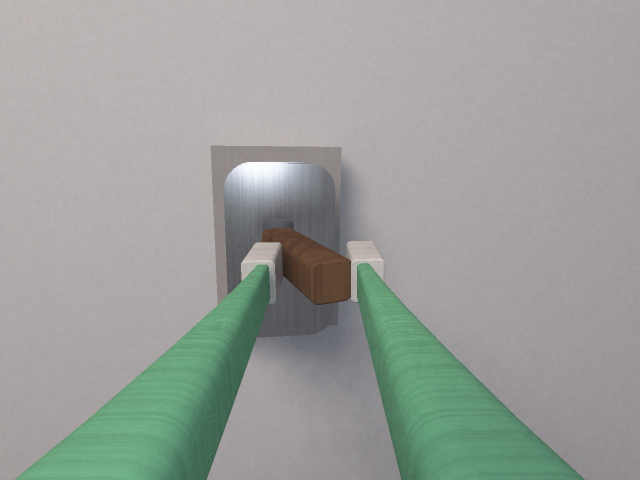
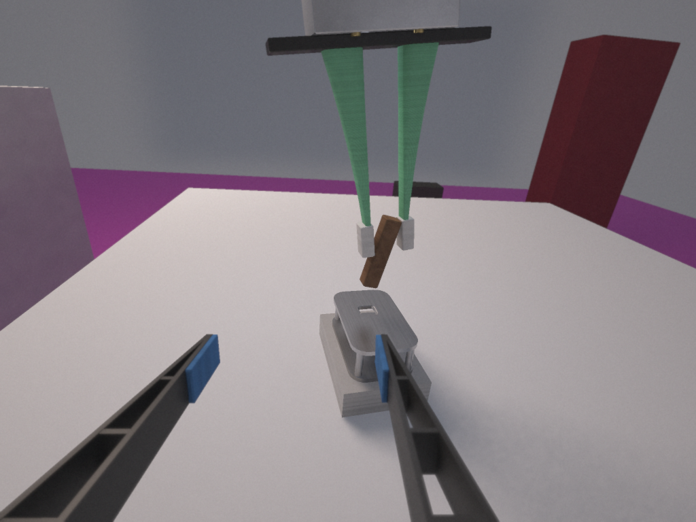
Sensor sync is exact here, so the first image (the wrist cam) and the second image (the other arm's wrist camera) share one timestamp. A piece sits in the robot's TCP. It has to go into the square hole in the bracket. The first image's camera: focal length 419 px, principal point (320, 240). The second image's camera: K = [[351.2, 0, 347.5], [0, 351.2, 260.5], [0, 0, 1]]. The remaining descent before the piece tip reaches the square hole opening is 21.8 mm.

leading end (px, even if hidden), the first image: (277, 243)
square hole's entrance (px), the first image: (278, 234)
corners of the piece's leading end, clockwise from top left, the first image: (262, 230), (290, 228), (291, 255), (264, 258)
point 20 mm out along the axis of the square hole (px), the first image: (281, 245)
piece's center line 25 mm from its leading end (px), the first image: (299, 259)
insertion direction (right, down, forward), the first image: [-0.14, -0.21, 0.97]
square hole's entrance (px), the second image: (367, 310)
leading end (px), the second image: (368, 284)
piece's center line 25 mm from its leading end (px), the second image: (379, 252)
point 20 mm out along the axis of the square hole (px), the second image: (370, 286)
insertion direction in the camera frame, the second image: [-0.07, 0.91, 0.42]
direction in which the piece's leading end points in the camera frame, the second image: [-0.30, 0.89, 0.34]
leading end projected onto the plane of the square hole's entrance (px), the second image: (365, 309)
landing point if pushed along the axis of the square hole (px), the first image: (275, 232)
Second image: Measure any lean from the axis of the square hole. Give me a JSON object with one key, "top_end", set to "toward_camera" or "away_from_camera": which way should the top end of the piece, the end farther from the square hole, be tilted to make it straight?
{"top_end": "toward_camera"}
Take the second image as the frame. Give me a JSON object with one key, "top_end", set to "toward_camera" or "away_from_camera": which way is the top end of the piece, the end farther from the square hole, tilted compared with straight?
{"top_end": "away_from_camera"}
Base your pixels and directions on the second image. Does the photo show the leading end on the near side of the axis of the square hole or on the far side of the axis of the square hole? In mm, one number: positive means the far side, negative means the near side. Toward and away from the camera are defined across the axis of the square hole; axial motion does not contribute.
0.6
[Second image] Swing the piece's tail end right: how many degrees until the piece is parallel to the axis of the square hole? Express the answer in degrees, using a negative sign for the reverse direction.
-13
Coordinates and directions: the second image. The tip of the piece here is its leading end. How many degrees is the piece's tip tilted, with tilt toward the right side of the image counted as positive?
-13°
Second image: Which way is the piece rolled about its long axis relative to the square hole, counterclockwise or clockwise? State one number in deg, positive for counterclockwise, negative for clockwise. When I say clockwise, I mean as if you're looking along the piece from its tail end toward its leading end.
1
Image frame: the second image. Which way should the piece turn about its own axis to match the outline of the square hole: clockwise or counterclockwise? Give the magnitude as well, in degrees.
1° clockwise
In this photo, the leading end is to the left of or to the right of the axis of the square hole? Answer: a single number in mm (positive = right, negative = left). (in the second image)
-1.7
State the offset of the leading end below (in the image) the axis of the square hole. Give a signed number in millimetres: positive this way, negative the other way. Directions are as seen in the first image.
-1.2
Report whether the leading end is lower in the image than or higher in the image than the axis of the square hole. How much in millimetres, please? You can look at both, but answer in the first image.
1.2 mm higher
